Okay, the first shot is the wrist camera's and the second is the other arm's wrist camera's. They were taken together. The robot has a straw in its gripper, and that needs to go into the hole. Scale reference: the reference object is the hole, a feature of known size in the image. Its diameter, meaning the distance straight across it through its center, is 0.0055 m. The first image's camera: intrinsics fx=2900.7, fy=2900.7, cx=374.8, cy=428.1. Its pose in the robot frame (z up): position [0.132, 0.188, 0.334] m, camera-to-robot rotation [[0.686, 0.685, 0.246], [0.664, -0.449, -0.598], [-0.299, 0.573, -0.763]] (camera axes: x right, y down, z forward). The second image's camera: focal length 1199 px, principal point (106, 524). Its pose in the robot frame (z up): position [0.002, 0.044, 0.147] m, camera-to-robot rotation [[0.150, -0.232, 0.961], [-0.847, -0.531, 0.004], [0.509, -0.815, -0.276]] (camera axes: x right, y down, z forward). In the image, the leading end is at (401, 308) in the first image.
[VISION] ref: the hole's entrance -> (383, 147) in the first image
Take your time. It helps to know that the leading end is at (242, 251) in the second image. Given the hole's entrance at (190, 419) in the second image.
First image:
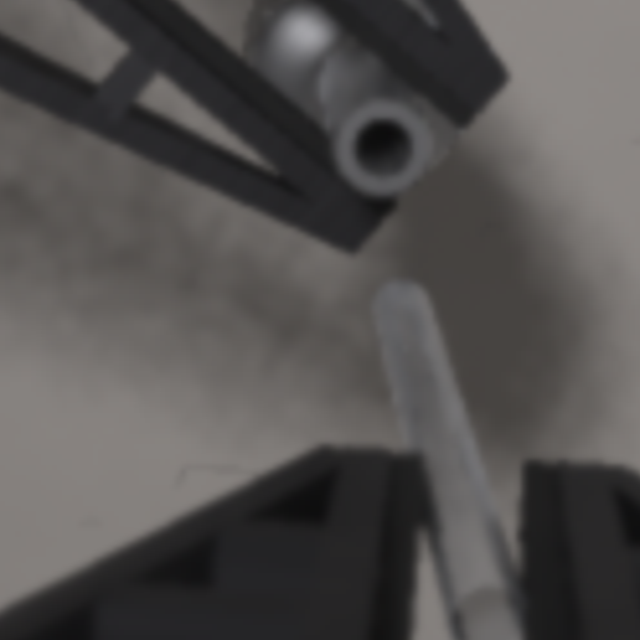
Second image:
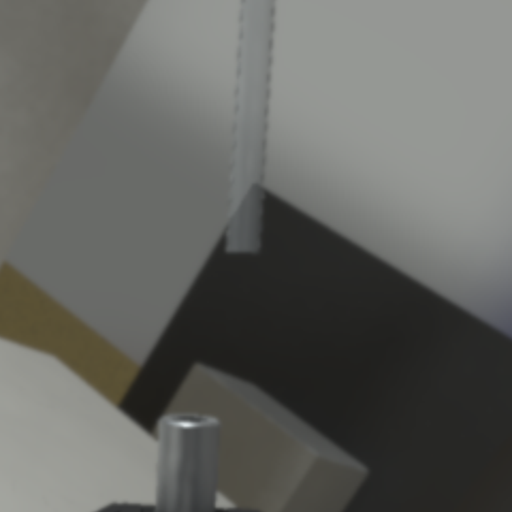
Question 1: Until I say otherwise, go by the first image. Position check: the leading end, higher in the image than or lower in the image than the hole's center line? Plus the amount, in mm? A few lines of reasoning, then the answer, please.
Leading end at (401, 308), hole at (383, 147)
Gap along the axis ≈ 24.7 mm
Pushed straight in, it lands at (383, 243)
Its miss has a component of 95.1 px toward the bottom of the picture
Scale that way ≈ 10.72 px/mm
Offset = 95.1 / 10.72 = 8.9 mm
=> 8.9 mm lower

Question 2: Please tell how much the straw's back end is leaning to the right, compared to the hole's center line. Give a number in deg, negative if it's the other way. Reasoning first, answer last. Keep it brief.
Leading end at (401, 308)
50 mm back along its center line: (452, 490)
If it were straight, that would be at (452, 490)
The difference has a component of 0.0 px to the left
At about 14.8 px/mm, that's 0.0 / 14.8 = 0.0 mm
Its back end leans asin(0.0 / 50) = 0° that way
=> 0
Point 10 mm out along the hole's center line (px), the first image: (390, 169)
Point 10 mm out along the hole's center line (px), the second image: (193, 352)
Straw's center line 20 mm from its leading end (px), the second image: (251, 110)
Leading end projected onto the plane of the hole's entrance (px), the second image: (232, 415)
